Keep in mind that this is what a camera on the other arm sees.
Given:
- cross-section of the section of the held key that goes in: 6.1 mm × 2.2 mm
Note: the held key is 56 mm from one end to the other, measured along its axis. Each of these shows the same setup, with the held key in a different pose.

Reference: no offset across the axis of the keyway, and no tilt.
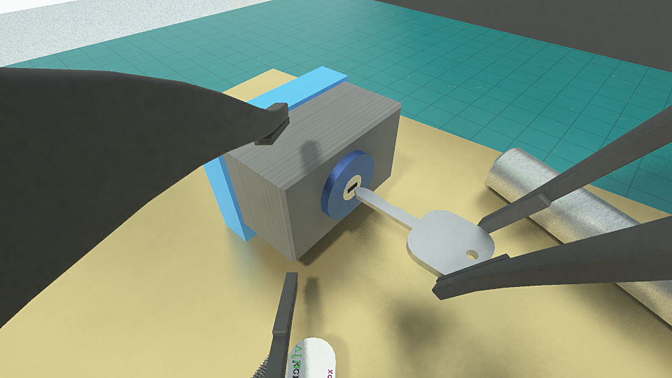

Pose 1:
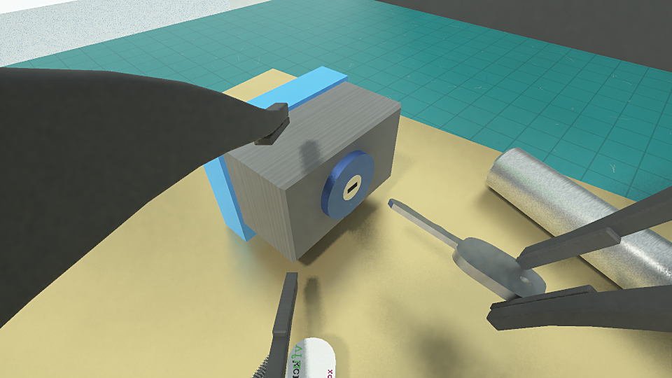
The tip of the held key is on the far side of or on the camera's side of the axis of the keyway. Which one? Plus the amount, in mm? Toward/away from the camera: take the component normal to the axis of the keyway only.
3.9 mm to the camera's side
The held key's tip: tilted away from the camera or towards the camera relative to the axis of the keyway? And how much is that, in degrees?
2° away
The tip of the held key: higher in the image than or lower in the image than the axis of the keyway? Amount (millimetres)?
2.9 mm higher
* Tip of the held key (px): [389, 201]
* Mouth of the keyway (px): [352, 187]
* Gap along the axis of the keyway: 18.6 mm

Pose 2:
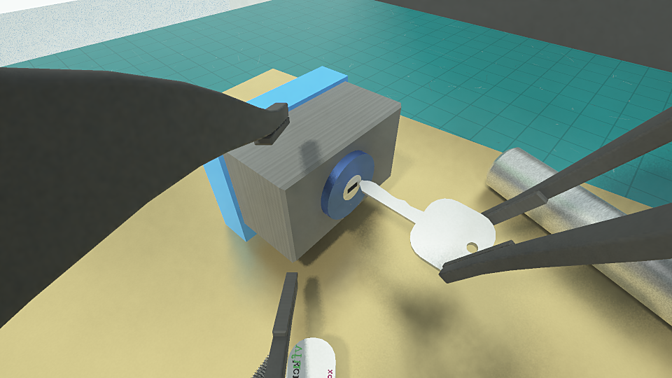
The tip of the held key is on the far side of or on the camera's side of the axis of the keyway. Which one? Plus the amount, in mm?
4.6 mm to the far side
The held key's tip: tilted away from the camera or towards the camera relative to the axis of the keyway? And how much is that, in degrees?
2° towards
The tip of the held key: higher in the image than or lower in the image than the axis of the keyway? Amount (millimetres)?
3.6 mm higher
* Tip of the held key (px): [360, 183]
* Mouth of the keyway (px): [352, 187]
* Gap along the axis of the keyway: 0.2 mm

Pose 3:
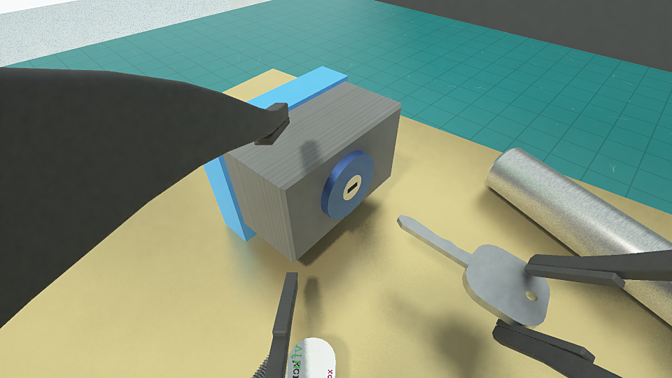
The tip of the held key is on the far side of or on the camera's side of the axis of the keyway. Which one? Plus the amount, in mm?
0.8 mm to the far side
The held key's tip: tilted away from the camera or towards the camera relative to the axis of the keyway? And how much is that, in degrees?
9° towards
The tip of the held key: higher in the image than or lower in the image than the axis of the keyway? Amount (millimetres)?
1.0 mm lower
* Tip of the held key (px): [398, 217]
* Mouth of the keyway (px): [352, 187]
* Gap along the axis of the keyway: 23.5 mm

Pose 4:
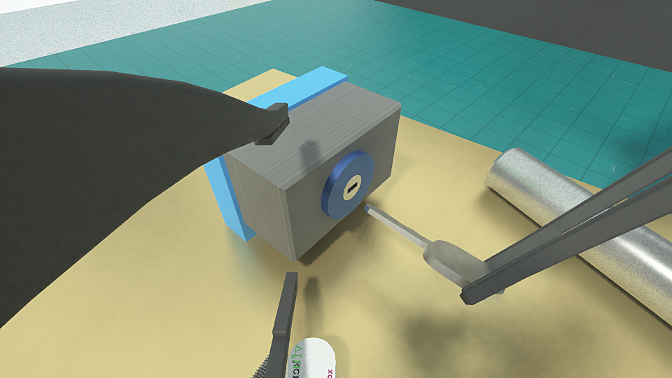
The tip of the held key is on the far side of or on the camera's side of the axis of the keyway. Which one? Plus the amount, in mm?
0.1 mm to the camera's side
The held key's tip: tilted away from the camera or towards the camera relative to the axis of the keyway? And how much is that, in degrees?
0°
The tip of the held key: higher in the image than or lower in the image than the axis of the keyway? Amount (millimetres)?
3.6 mm lower
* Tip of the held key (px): [366, 206]
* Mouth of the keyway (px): [352, 187]
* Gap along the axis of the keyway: 9.7 mm
